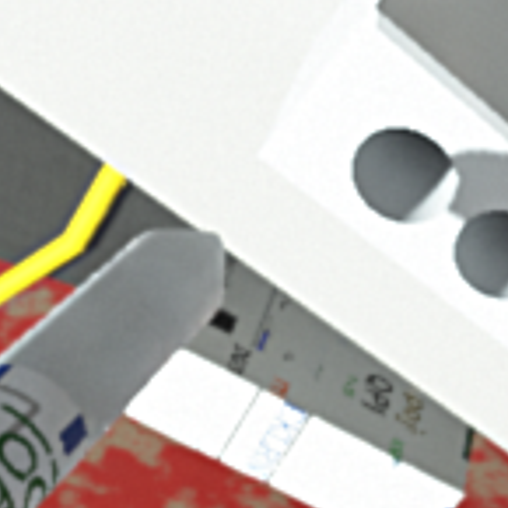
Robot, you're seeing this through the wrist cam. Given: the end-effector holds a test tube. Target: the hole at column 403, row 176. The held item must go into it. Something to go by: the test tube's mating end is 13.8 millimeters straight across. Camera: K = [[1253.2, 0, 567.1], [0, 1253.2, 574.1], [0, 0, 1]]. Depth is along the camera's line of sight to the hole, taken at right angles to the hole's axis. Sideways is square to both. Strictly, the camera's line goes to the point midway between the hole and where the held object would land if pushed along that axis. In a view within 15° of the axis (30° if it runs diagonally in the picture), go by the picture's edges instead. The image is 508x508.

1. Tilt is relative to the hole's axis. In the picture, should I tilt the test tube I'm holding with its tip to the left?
Yes
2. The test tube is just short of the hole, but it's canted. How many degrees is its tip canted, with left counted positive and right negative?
-10.0°
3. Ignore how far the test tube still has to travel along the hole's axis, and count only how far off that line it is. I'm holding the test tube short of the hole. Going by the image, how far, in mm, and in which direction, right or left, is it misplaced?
22 mm, left
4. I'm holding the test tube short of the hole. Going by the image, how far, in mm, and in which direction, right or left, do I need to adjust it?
22 mm, right
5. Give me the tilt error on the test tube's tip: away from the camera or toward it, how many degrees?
Away from the camera, 2.9°
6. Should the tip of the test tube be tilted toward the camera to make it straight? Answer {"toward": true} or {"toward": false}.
{"toward": true}
